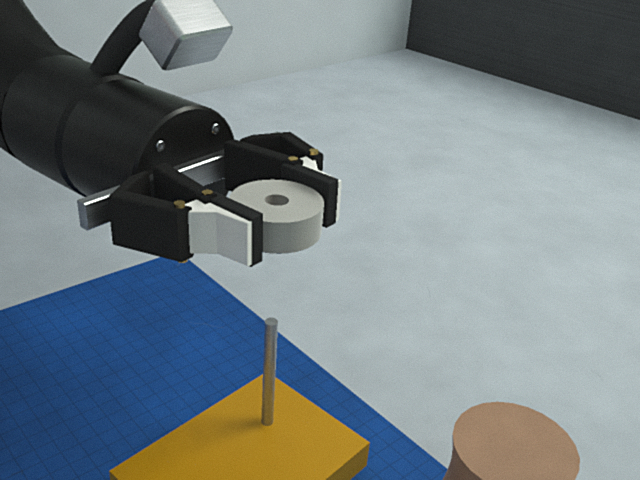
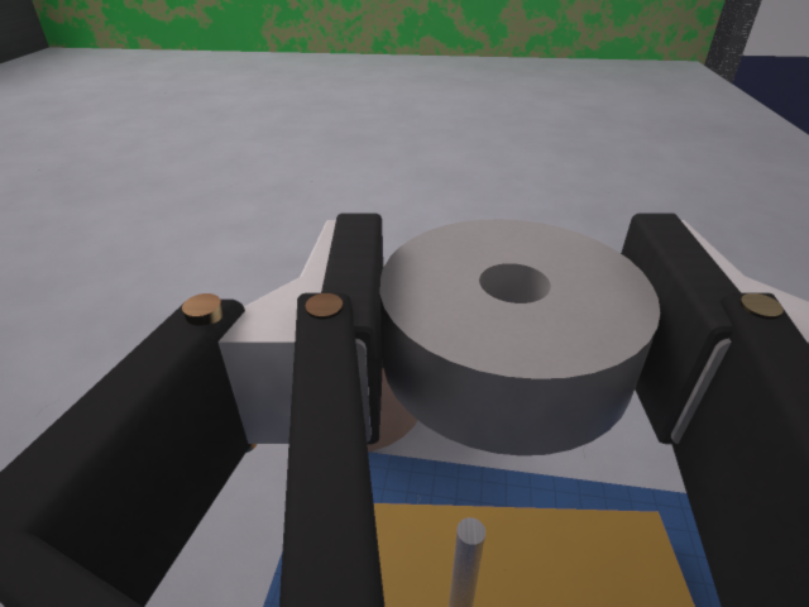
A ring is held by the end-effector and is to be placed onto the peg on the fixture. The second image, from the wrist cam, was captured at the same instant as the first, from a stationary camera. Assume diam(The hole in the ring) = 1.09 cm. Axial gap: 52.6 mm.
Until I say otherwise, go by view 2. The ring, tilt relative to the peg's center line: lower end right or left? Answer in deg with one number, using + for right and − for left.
+0.4
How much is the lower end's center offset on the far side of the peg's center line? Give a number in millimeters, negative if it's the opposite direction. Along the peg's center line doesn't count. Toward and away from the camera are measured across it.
+2.0
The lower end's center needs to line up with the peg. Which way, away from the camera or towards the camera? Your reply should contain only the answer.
towards
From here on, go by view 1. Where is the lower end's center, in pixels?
(275, 230)
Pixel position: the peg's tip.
(271, 321)
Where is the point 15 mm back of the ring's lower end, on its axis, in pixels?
(276, 200)
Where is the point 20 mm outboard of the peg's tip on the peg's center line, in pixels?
(272, 287)
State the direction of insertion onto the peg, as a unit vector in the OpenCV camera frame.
[-0.07, 0.87, 0.50]
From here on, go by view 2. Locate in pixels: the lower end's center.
(503, 356)
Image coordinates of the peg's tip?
(471, 530)
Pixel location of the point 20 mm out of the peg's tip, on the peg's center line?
(478, 478)
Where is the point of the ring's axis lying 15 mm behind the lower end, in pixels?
(514, 283)
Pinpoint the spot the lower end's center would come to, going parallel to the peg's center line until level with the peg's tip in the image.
(478, 524)
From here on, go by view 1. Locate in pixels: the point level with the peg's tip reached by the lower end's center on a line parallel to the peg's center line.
(271, 324)
